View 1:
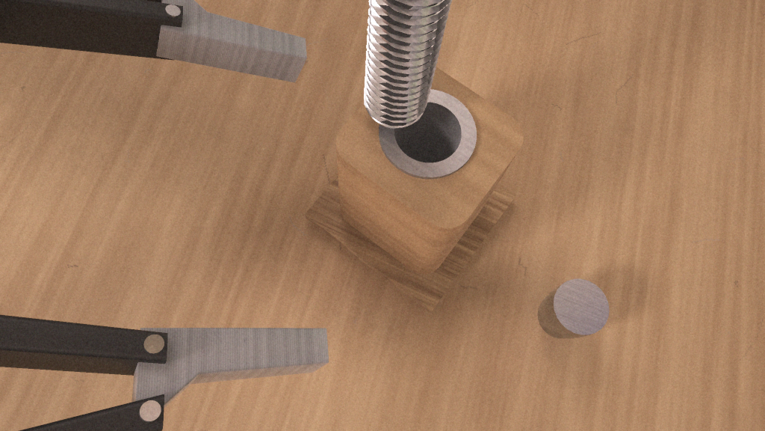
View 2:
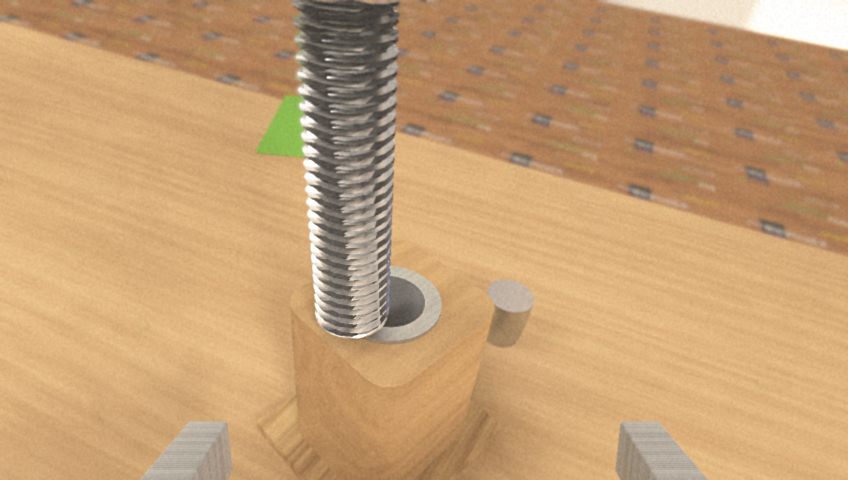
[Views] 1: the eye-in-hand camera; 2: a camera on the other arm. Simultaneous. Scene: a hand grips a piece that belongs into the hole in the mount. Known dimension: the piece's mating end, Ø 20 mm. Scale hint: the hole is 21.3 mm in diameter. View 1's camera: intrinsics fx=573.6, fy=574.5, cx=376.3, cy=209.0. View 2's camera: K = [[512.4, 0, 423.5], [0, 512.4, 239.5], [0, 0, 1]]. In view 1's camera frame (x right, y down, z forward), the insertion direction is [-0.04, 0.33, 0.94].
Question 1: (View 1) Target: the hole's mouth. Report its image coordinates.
[427, 131]
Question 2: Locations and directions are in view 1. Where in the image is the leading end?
[395, 102]
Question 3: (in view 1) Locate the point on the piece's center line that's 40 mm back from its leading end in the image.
[407, 16]
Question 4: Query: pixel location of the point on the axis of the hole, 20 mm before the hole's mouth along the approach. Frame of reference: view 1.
[436, 99]
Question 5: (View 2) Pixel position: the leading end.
[352, 314]
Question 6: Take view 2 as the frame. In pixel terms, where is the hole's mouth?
[388, 300]
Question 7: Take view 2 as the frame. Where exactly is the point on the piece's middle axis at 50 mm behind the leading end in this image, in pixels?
[349, 145]
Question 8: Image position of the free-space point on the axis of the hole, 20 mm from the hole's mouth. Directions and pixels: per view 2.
[393, 246]
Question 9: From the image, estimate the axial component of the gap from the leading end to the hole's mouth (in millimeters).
2.8 mm
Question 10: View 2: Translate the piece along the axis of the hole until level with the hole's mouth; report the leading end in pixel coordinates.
[352, 321]
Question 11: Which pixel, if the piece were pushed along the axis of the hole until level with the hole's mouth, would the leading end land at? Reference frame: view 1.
[394, 107]
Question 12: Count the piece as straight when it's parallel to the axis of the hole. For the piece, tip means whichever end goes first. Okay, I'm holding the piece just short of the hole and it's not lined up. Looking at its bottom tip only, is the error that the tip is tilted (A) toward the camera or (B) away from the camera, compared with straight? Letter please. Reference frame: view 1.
A
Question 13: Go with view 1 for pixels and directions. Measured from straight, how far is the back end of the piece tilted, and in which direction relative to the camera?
2°, away from the camera
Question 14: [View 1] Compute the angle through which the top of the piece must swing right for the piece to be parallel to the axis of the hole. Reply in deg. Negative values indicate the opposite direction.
0
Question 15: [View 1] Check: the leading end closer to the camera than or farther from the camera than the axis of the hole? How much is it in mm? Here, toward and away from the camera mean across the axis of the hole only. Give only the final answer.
Farther, 6.3 mm
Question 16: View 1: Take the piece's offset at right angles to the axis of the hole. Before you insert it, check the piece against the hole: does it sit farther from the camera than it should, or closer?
Farther
